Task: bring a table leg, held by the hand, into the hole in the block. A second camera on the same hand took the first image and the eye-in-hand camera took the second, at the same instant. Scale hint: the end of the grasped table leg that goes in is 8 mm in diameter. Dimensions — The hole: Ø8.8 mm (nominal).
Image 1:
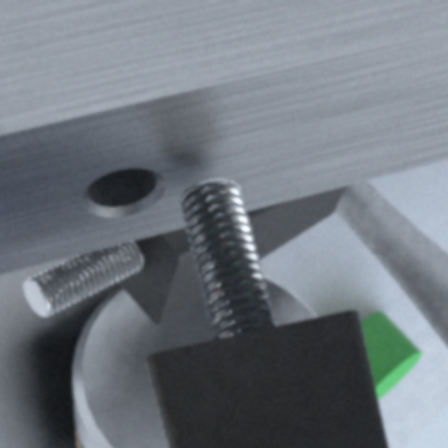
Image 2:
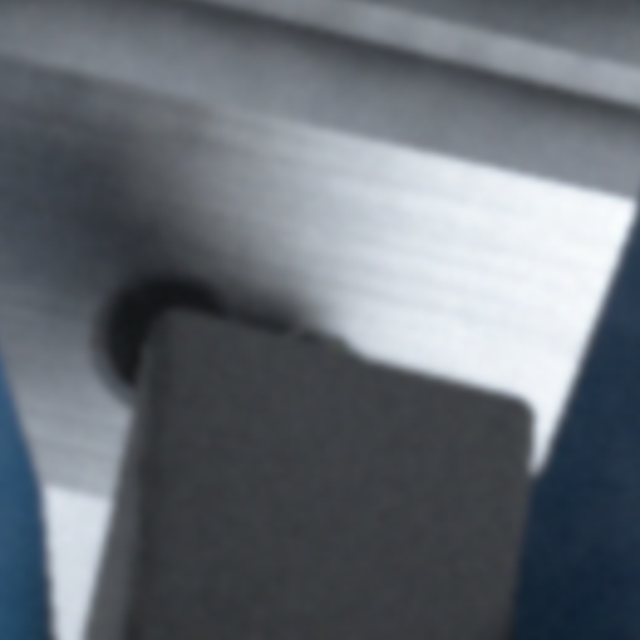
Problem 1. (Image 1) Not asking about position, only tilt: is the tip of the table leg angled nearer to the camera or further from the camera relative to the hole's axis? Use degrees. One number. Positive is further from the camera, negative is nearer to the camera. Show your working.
If it were straight, the table leg would be seen about 60° from end-on
It's seen about 61° from end-on
Its rear end leans 61 - 60 = 1° further from the camera, so its tip points nearer to the camera
Answer: -1
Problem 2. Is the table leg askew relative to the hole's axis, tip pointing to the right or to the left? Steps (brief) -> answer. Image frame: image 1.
Tip at (209, 194)
30 mm back along its center line: (267, 420)
If it were straight, that would be at (282, 414)
The difference has a component of 15.9 px to the left
At about 8.55 px/mm, that's 15.9 / 8.55 = 1.9 mm
Its rear end leans asin(1.9 / 30) = 4° that way, so its tip points to the right
Answer: Right
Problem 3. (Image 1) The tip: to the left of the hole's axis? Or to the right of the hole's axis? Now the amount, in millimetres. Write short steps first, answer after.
Tip at (209, 194), hole at (124, 193)
Gap along the axis ≈ 3.8 mm
Pushed straight in, it lands at (201, 168)
Its miss has a component of 80.8 px to the right
Scale that way ≈ 7.98 px/mm
Offset = 80.8 / 7.98 = 10.1 mm
Answer: 10.1 mm right
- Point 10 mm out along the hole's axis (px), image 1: (145, 263)
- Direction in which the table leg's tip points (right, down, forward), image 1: [-0.25, -0.94, 0.22]
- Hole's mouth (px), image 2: (167, 346)
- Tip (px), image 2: (315, 382)
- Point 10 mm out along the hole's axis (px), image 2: (166, 402)
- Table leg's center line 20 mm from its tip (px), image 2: (305, 509)
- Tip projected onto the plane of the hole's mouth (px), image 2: (314, 360)
